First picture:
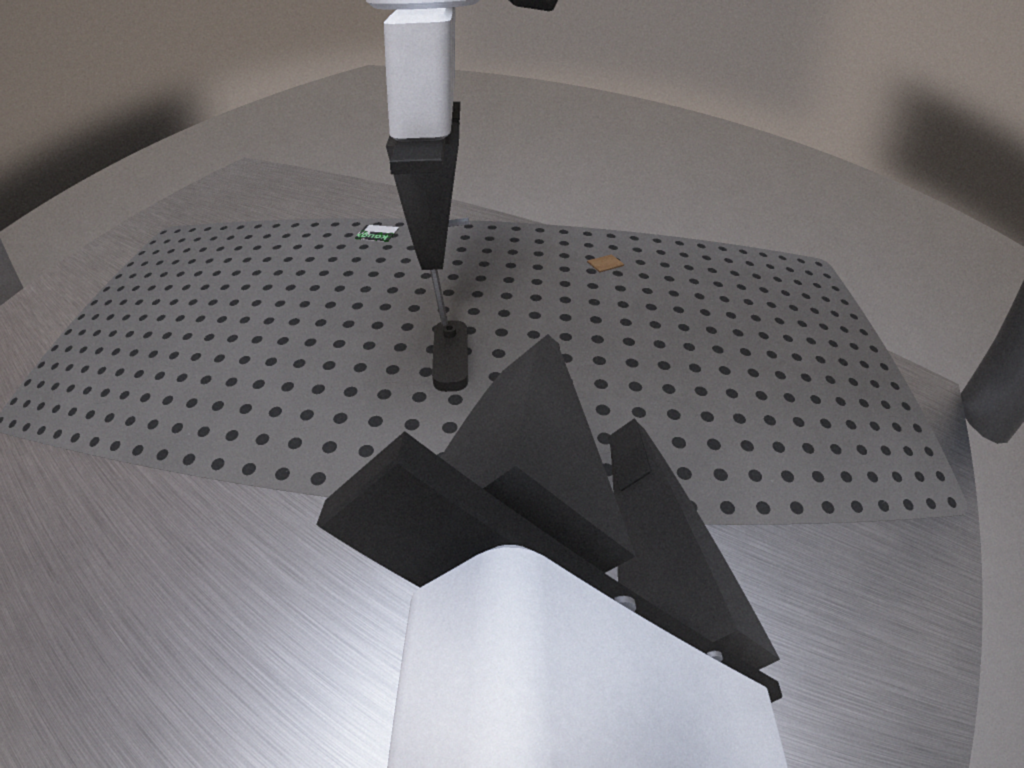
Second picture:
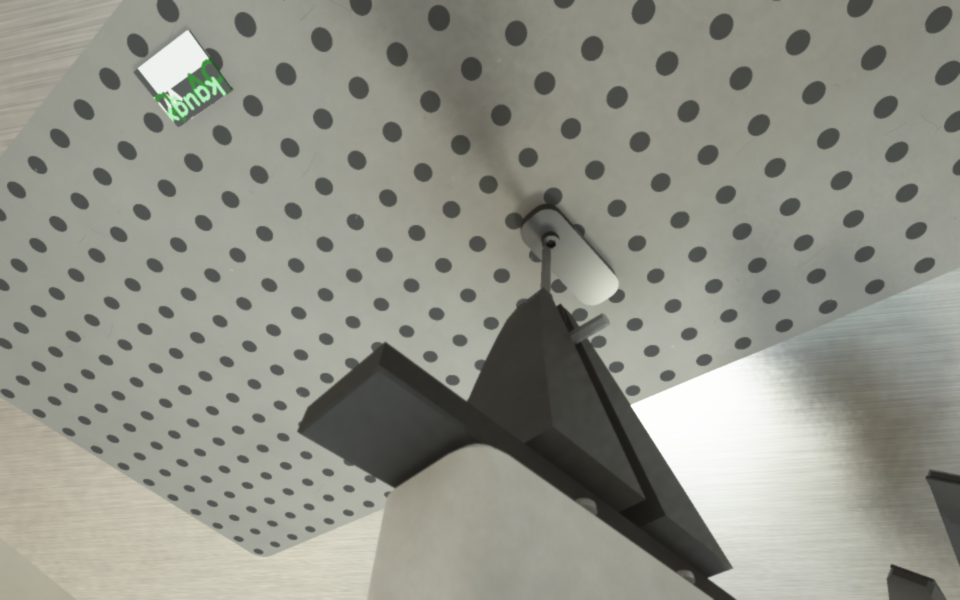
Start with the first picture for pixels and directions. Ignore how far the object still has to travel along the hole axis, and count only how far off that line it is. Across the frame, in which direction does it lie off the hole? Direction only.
left
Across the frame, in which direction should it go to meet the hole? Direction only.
right
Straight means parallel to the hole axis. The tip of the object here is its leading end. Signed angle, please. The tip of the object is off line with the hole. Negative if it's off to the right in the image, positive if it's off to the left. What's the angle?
-6°
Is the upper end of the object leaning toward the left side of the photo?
Yes
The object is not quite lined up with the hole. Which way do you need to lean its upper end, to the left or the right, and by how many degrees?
To the right, 6°
